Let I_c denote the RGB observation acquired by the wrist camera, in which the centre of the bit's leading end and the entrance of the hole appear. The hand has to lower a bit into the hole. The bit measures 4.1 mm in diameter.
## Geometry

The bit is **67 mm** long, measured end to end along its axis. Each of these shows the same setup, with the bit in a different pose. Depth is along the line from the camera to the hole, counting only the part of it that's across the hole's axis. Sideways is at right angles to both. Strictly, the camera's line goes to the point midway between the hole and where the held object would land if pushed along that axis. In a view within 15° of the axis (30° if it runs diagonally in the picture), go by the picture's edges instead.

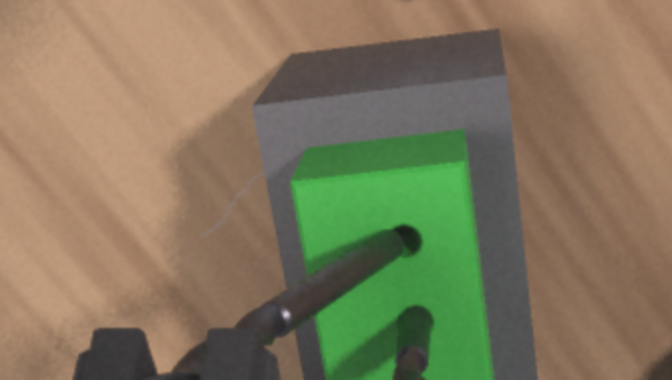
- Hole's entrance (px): (404, 242)
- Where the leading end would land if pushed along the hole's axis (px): (390, 241)

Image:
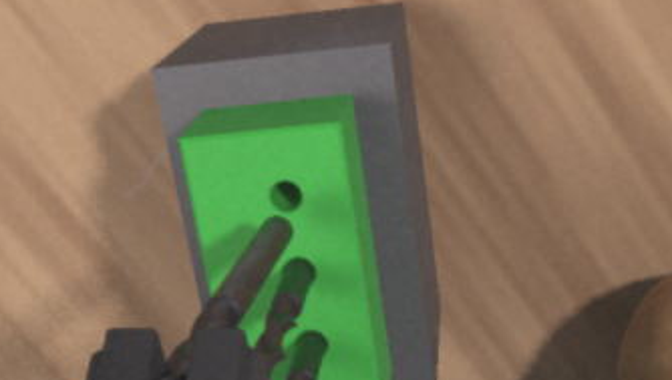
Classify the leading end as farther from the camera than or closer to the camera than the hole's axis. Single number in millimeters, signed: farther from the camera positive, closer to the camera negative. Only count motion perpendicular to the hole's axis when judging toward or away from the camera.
1
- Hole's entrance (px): (285, 197)
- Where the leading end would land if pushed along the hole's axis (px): (289, 205)

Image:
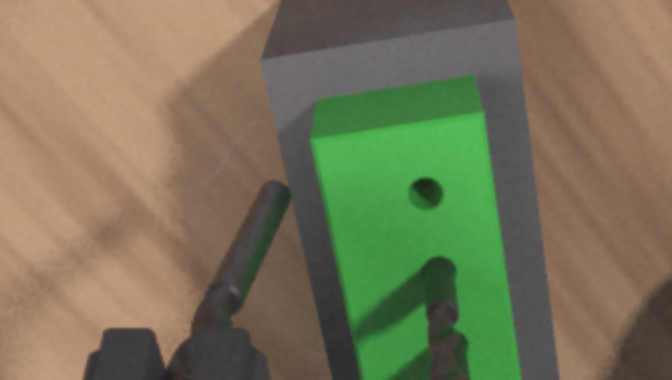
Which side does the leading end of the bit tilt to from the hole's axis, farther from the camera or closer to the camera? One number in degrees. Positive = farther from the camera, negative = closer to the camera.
-2.9
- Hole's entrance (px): (425, 194)
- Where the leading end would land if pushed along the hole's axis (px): (275, 193)

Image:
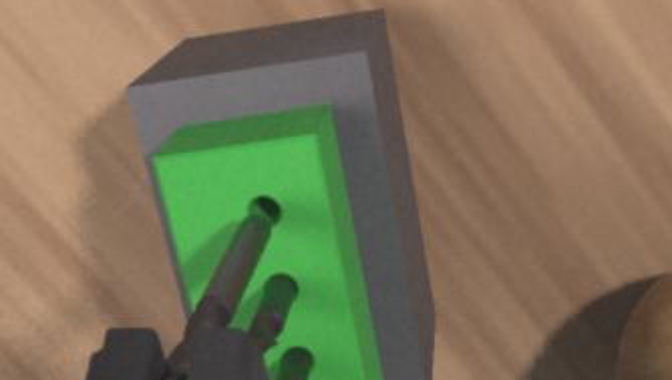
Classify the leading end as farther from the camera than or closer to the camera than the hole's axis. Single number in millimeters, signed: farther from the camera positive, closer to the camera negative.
0
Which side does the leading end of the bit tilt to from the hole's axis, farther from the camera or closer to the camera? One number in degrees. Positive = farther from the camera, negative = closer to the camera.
0.0
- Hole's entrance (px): (264, 212)
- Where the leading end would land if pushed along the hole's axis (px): (264, 212)
